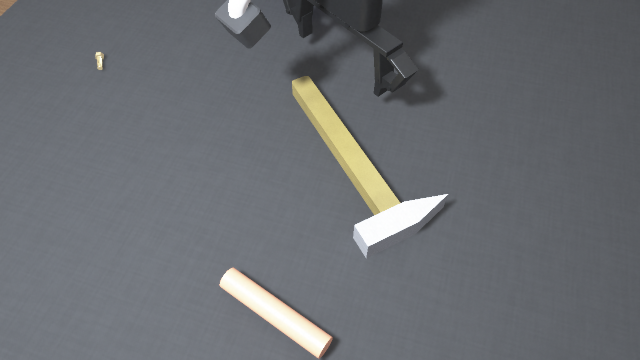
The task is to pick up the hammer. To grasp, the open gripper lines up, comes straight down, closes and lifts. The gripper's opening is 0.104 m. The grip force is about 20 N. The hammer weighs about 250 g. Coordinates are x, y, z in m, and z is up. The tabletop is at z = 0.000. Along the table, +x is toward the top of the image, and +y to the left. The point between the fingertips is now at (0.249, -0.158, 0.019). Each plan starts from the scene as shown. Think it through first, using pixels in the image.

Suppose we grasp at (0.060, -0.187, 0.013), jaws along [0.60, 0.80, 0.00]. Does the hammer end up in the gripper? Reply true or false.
Open fingertips: (330, 199) and (441, 268)
Their height above the table: 0.013 m
Way in: clear.
The fingers overlap it by 0.008 m from their tips.
Width at the pads: 0.028 m
Once gripped, the pads press on it head-on.
Weight: about 250 g
Center of mass: (388, 213), 0.018 m horizontally from the middle of where it's gripped
The pads can hold that.
Answer: true

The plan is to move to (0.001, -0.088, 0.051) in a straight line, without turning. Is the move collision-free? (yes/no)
Path of the gripper's tip: (341, 61) to (245, 283)
Height above the table: 0.019 m to 0.051 m
Nothing is in the way.
Answer: yes
